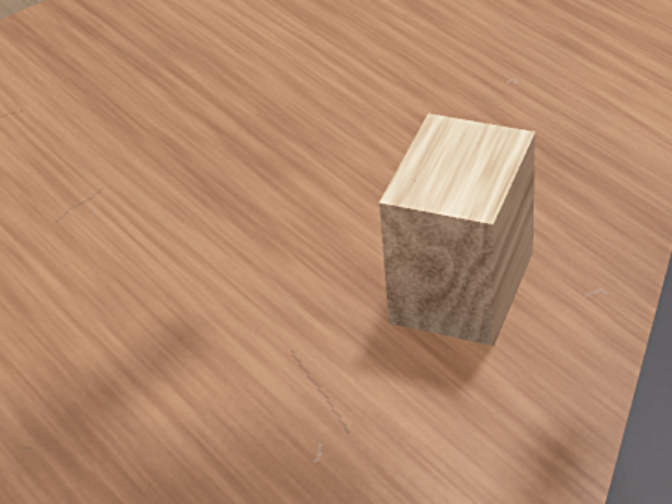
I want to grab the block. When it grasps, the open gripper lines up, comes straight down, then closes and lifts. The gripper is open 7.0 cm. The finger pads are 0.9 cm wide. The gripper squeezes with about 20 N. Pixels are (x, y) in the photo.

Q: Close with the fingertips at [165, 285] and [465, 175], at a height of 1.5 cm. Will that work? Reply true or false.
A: false
